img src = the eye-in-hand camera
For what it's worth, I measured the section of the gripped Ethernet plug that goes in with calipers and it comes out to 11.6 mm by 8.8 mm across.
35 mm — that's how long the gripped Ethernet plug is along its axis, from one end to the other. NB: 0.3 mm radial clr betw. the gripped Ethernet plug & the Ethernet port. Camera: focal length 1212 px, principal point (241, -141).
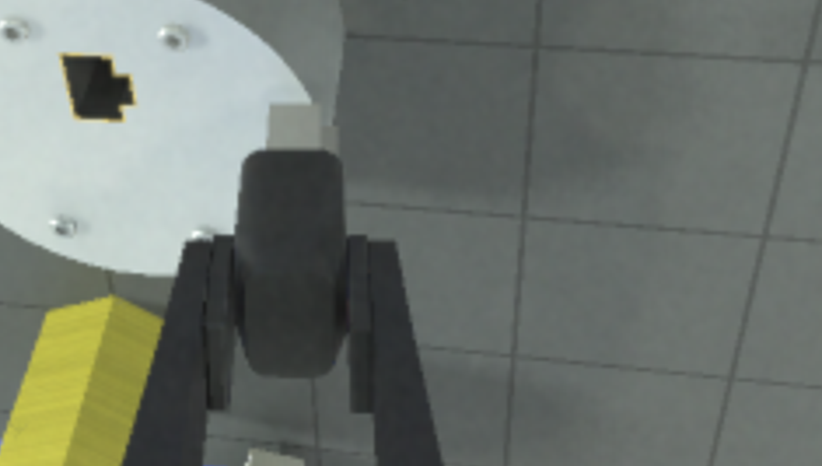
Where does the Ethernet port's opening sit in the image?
(92, 88)
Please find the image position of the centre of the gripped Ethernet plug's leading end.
(295, 141)
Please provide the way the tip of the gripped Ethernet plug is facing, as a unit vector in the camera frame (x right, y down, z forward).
[0.06, -0.33, 0.94]
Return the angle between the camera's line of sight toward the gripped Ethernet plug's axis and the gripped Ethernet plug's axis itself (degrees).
32°
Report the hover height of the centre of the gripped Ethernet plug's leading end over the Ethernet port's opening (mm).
6.9 mm
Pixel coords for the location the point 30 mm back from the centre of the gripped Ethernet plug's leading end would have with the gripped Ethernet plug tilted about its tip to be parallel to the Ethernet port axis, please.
(259, 339)
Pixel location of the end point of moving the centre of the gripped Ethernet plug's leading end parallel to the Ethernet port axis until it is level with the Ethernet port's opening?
(302, 104)
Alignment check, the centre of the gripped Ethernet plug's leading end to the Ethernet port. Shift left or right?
Left
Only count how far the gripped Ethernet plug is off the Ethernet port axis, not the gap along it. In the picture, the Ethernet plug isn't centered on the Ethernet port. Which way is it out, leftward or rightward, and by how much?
Rightward, 28.6 mm
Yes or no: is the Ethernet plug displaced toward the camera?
Yes
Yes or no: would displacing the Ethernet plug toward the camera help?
No
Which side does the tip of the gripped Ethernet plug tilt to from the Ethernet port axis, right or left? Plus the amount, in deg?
Left, 3°
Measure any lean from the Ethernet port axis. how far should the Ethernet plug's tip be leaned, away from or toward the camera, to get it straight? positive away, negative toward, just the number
-16°
